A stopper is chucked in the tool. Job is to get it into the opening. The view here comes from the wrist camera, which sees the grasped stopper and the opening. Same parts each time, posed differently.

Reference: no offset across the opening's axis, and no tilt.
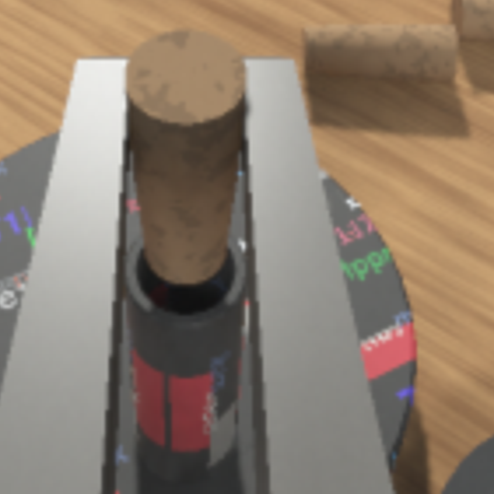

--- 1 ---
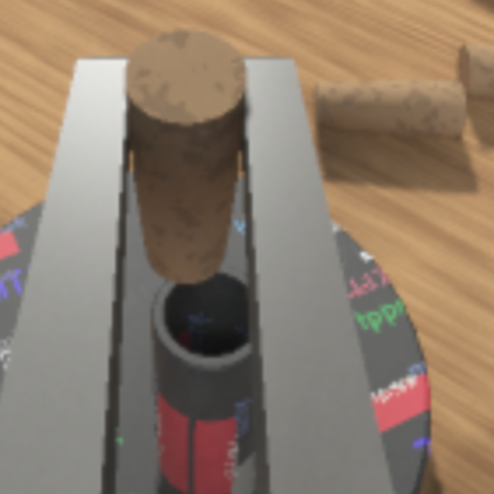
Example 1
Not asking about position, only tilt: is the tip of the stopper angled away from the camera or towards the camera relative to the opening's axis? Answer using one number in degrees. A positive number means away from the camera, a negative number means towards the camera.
3.4
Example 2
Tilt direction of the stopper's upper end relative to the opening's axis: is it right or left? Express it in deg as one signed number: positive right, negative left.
0.0
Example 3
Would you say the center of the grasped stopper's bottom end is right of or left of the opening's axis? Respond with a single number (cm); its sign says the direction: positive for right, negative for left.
-0.33
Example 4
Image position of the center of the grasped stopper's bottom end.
(185, 247)
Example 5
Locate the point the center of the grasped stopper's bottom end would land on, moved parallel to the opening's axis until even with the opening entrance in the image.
(185, 310)

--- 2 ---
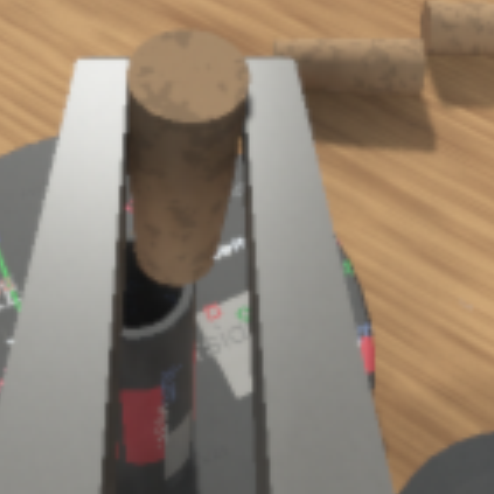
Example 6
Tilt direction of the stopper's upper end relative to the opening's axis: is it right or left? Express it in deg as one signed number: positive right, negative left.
2.6
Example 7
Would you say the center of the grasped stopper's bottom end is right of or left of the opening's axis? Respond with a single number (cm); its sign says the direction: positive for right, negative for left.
0.53
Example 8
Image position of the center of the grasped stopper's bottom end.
(176, 248)
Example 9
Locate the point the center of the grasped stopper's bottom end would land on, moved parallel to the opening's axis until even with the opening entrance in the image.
(176, 283)

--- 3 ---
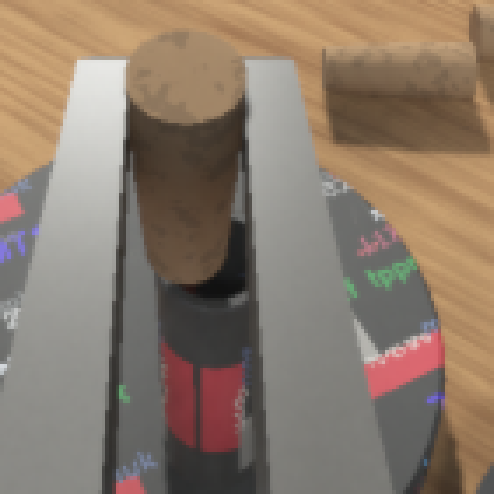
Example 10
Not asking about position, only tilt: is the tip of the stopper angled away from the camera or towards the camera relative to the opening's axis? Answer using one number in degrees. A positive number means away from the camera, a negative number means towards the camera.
3.5
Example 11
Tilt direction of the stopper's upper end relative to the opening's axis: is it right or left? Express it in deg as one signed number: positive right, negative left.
0.8
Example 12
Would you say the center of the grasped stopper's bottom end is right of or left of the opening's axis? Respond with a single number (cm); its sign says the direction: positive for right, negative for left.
-0.37
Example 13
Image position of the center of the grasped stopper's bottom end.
(185, 247)
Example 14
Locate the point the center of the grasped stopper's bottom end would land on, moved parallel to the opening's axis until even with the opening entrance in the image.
(186, 268)

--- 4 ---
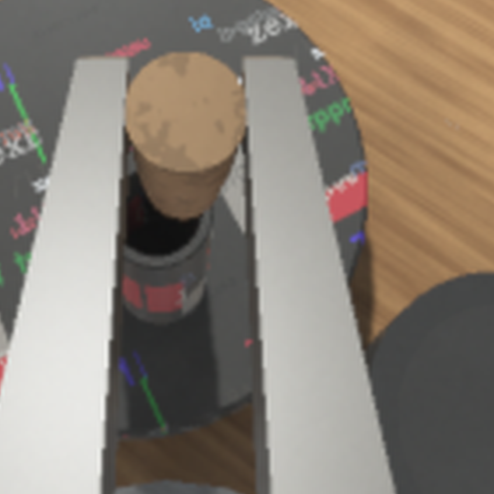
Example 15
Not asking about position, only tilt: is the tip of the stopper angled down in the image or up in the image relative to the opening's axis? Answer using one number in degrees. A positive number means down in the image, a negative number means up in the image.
-3.2
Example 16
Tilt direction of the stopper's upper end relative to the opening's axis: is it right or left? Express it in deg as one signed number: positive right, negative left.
0.3
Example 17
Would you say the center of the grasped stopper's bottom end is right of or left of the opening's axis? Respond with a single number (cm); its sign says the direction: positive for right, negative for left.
0.35
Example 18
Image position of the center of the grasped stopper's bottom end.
(183, 179)
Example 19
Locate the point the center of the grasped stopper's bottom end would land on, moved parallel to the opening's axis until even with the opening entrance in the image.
(182, 198)
